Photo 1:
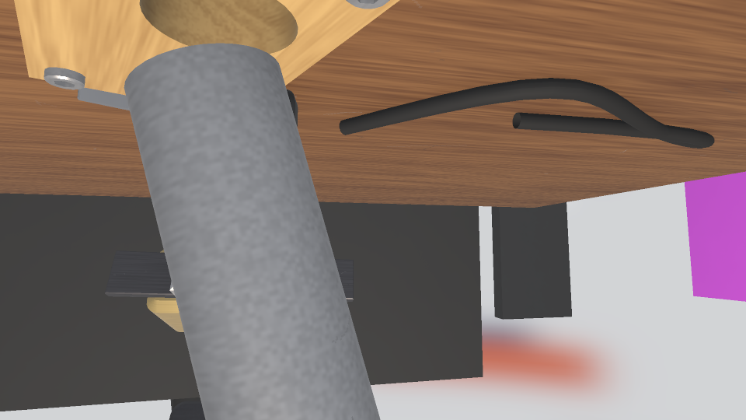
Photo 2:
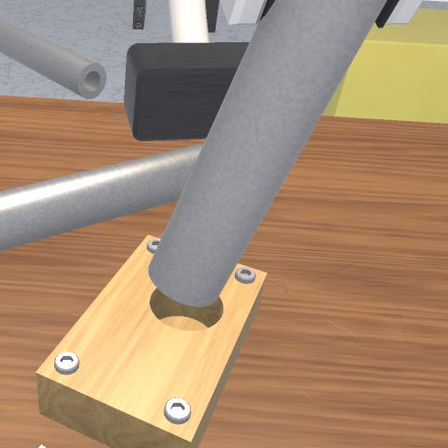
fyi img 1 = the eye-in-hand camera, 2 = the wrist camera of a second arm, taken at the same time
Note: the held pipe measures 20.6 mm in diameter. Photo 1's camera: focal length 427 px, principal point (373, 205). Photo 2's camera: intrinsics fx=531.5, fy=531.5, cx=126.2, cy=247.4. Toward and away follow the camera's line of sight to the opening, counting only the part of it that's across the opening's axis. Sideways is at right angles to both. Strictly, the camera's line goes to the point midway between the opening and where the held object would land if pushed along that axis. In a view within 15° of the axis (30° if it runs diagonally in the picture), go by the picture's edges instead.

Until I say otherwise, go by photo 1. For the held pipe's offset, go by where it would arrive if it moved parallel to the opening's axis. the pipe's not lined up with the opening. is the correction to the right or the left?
to the right
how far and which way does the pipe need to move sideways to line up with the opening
1.7 mm right
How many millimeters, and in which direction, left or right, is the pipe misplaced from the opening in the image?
1.7 mm, left
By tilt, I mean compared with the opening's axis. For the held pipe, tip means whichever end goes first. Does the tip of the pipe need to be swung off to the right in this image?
Yes.
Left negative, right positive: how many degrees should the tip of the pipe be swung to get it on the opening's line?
16°
